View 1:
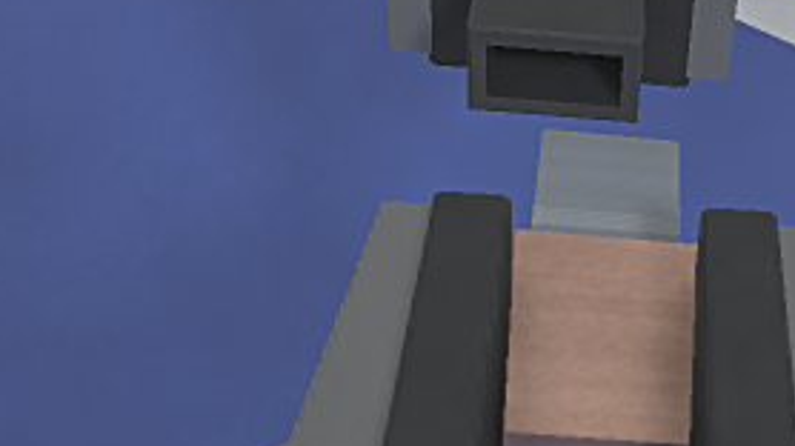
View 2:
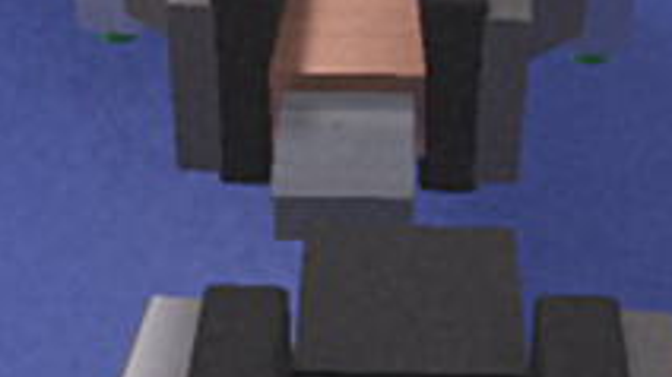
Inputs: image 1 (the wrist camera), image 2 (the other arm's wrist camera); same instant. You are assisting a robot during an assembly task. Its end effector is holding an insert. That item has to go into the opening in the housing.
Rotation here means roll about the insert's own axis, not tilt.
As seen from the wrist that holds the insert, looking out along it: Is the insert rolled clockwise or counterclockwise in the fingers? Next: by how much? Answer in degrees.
clockwise, 2°

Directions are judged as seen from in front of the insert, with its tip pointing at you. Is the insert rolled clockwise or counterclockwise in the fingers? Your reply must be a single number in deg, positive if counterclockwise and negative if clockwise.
2

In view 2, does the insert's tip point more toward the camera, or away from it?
toward
